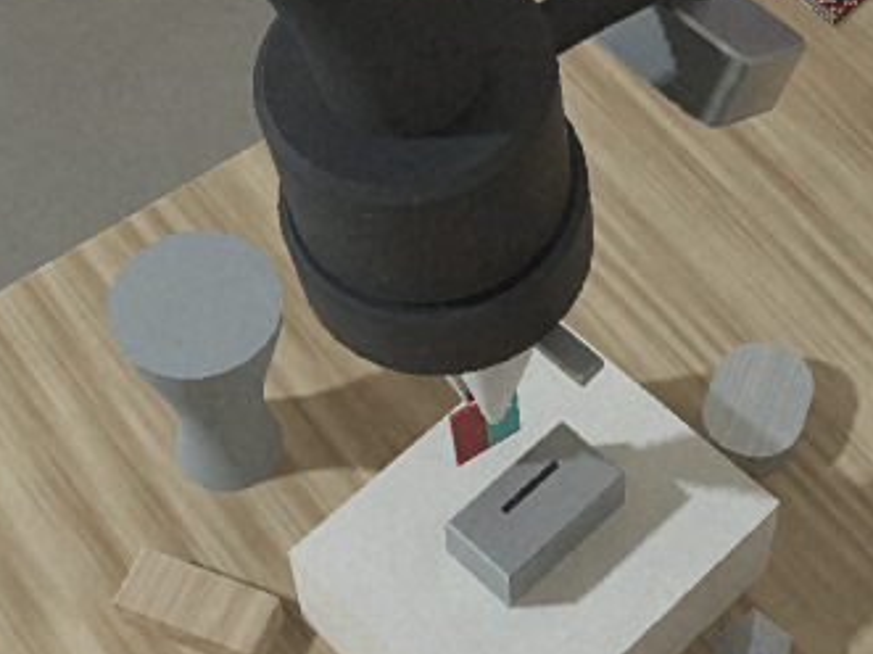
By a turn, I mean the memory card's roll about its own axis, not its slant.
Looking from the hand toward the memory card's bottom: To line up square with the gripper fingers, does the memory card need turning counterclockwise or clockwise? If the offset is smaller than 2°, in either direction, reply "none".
counterclockwise
